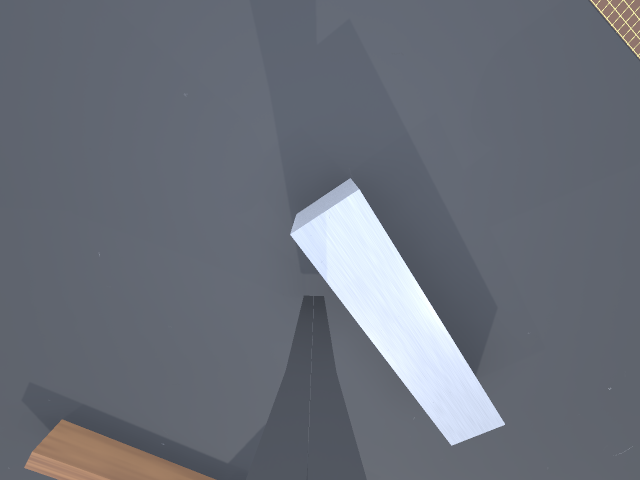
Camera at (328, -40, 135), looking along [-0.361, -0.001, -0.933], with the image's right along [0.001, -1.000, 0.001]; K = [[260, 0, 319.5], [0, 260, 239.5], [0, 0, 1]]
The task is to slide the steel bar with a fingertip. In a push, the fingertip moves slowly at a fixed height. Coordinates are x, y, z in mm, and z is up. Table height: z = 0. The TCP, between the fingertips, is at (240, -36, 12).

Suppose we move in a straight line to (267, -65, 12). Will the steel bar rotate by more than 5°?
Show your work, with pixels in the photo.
The push goes from (313, 307) to (368, 263).
In the photo, it goes mostly right.
The center of mass is at (405, 324). Projected to the push's height, it's at (403, 319).
The push's line passes above the center of mass.
Pushing right, above the center of mass, turns it clockwise.
Answer: Yes.
